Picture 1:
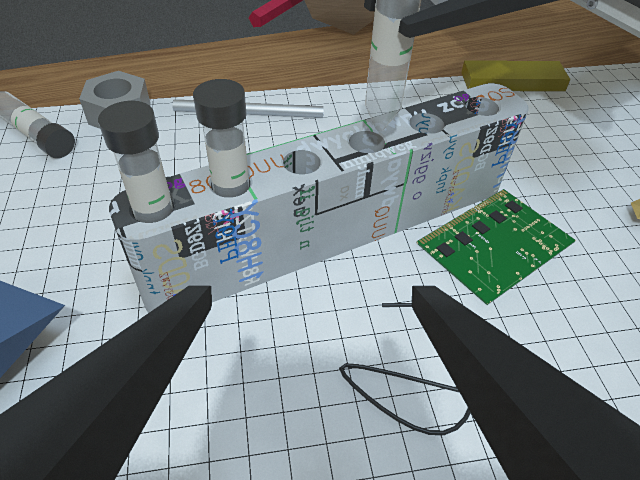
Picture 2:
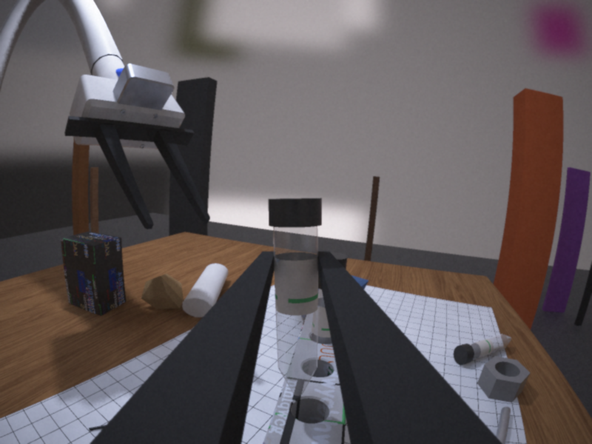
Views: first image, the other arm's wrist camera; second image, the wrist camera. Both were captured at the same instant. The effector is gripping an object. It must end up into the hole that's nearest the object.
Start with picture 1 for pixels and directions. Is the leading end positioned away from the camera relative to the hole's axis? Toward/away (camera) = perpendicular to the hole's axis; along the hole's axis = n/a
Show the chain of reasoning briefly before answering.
Picture 1: leading end at [379, 128], hole at [367, 140]
Picture 2: leading end at [298, 393], hole at [310, 409]
Let g be the gap along the axis, d the offset away from picture 1's camera, and s the offset to the right in picture 1
s ≈ 5.2 mm
In picture 1 it looks 6.0 mm out along the axis: 0.79 g + 0.61 d - 0.01 s = 6.0
In picture 2 it looks 6.4 mm out along the axis: 0.73 g - 0.41 d - 0.55 s = 6.4
Solving: g = 10.6 mm, d = -3.8 mm
Final answer: no

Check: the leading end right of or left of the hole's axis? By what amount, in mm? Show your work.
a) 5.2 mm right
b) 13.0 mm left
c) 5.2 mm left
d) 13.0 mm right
Leading end at [379, 128], hole at [367, 140]
Gap along the axis ≈ 10.5 mm
Pushed straight in, it lands at [377, 146]
Its miss has a component of 10.9 px right
Scale that way ≈ 2.09 px/mm
Offset = 10.9 / 2.09 = 5.2 mm
Final answer: a

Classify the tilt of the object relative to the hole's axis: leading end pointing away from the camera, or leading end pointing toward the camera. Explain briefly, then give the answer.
If it were straight, the object would be seen about 54° from end-on
It's seen about 47° from end-on
Its tail end leans 54 - 47 = 7° toward the camera, so its leading end points away from the camera
Final answer: away
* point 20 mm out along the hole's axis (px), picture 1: [371, 105]
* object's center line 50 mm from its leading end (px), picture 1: [393, 32]
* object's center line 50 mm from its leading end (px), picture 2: [296, 284]
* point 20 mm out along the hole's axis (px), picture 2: [315, 375]
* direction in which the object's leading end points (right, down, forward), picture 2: [0.02, 1.00, 0.08]
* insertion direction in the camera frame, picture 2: [-0.07, 0.98, 0.16]
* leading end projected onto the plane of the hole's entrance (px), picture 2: [296, 410]

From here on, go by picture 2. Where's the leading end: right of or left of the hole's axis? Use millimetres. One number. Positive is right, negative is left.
-6.2
